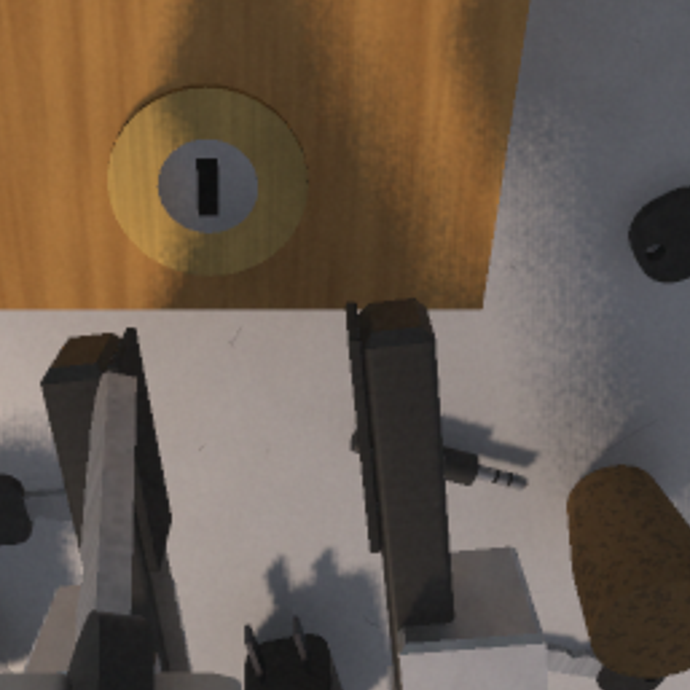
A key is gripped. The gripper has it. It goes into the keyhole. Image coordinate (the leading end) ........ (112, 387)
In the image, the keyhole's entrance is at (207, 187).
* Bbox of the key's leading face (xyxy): [96, 374, 129, 399]
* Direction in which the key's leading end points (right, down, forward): [-0.06, -0.70, 0.71]
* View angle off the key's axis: 41°
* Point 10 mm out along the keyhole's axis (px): (205, 219)
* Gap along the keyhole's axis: 61 mm
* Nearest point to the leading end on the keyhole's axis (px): (189, 451)
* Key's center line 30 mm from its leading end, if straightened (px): (73, 618)
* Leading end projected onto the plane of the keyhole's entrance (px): (155, 134)
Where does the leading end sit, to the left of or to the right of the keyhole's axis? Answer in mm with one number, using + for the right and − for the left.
-8
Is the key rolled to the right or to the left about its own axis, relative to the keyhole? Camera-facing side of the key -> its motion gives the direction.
Right
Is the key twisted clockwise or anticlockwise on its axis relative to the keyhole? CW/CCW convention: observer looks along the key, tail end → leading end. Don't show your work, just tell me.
Clockwise
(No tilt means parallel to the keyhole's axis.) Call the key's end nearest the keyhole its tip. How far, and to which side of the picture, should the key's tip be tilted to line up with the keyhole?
4° to the right
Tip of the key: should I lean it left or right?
Right.
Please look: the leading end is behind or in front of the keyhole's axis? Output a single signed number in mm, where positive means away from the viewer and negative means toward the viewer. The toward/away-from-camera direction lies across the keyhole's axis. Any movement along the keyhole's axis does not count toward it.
-7
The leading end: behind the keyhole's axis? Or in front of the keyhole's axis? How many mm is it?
In front, 7 mm
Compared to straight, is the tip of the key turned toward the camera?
Yes
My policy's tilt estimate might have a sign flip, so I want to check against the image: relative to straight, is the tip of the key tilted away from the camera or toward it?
The tip is tilted toward the camera.
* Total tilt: 7°
